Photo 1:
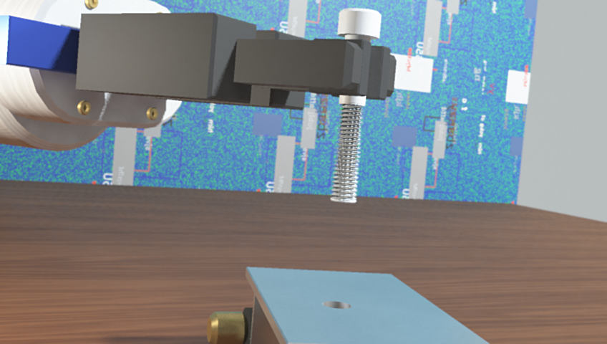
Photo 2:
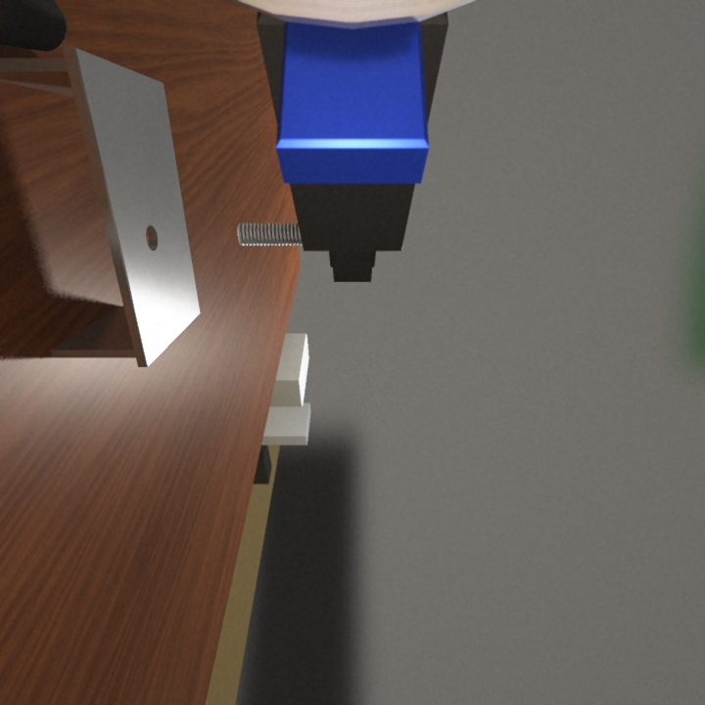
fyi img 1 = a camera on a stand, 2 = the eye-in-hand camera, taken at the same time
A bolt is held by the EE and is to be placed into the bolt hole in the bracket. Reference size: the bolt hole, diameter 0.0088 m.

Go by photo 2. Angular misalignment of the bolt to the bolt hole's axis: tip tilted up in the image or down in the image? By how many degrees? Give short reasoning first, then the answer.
Tip at [240, 234]
10 mm back along its center line: [268, 234]
If it were straight, that would be at [268, 234]
The difference has a component of 0.0 px up in the image
At about 2.96 px/mm, that's 0.0 / 2.96 = 0.0 mm
Its rear end leans asin(0.0 / 10) = 0° that way
Final answer: 0 degrees

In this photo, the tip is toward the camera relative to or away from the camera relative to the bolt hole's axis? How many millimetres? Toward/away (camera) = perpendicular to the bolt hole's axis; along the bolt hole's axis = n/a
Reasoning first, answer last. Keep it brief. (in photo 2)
Photo 2: tip at [240, 234], bolt hole at [152, 238]
Photo 1: tip at [343, 200], bolt hole at [336, 304]
Let g be the gap along the axis, d the offset away from photo 2's camera, and s the offset downward in photo 2
s ≈ -1.3 mm
In photo 2 it looks 28.3 mm out along the axis: 0.91 g + 0.42 d = 28.3
In photo 1 it looks -1.0 mm across the axis (right is positive): 1.0 d + 0.09 s = -1.0
Solving: g = 31.5 mm, d = -0.9 mm
Final answer: Toward, 0.9 mm
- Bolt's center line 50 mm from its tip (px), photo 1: [358, 34]
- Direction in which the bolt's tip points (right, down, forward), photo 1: [-0.09, 0.99, 0.05]
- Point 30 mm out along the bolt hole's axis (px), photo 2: [236, 238]
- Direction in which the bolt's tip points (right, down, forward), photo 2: [-1.00, 0.00, 0.00]
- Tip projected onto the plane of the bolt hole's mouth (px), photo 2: [150, 234]
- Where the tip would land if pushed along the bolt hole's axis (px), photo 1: [333, 303]
